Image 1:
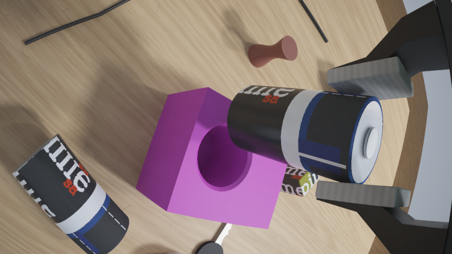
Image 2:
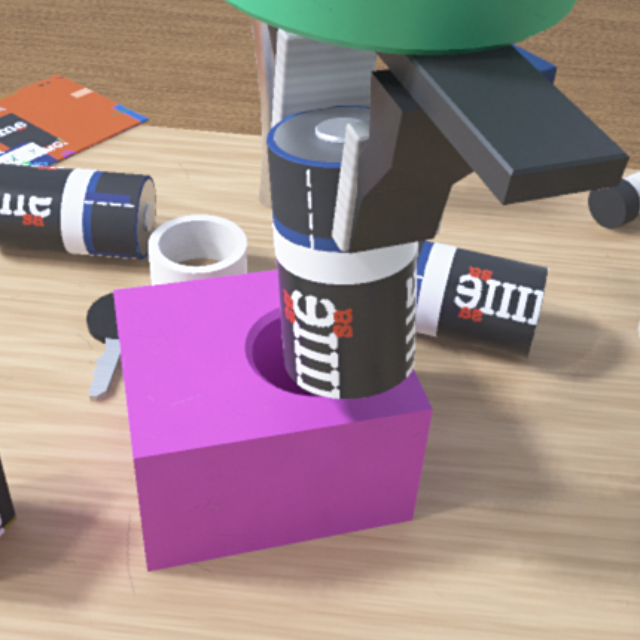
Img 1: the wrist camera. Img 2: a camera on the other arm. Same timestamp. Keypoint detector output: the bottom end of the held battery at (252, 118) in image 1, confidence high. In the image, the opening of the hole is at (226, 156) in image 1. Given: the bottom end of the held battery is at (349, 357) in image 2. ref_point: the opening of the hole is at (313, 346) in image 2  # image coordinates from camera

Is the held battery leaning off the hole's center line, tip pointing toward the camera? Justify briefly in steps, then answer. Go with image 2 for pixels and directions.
If it were straight, the held battery would be seen about 46° from end-on
It's seen about 52° from end-on
Its back end leans 52 - 46 = 6° away from the camera, so its tip points toward the camera
Final answer: yes
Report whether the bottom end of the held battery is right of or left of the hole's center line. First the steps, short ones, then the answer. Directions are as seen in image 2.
Tip at (349, 357), hole at (313, 346)
Gap along the axis ≈ 14.9 mm
Pushed straight in, it lands at (345, 398)
Its miss has a component of 35.7 px right
Scale that way ≈ 3.69 px/mm
Offset = 35.7 / 3.69 = 9.7 mm
Final answer: right
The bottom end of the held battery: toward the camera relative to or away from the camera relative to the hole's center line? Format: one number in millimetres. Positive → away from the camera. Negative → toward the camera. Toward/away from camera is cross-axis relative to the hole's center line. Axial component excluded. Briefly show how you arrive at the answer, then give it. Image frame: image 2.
Image 2: tip at (349, 357), hole at (313, 346)
Image 1: tip at (252, 118), hole at (226, 156)
Let g be the gap along the axis, d the offset away from image 2's camera, and s the offset to the right in image 2
s ≈ 9.7 mm
In image 2 it looks -2.2 mm out along the axis: 0.73 g + 0.68 d - 0.02 s = -2.2
In image 1 it looks 9.2 mm out along the axis: 0.63 g - 0.35 d - 0.7 s = 9.2
Solving: g = 14.9 mm, d = -18.9 mm
Final answer: -18.9
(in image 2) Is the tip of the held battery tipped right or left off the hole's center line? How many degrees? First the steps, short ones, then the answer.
Tip at (349, 357)
50 mm back along its center line: (343, 178)
If it were straight, that would be at (365, 191)
The difference has a component of 21.8 px left
At about 4.54 px/mm, that's 21.8 / 4.54 = 4.8 mm
Its back end leans asin(4.8 / 50) = 6° that way, so its tip points right
Final answer: 6° right
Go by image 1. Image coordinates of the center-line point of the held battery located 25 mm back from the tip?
(291, 126)
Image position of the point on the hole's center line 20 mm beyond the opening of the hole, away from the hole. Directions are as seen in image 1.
(252, 161)
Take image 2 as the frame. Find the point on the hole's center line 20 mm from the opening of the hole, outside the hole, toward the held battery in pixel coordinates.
(317, 291)
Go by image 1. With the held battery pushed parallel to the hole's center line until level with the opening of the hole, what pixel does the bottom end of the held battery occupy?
(233, 118)
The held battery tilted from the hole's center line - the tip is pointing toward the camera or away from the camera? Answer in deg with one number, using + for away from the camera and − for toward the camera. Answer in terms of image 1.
-1
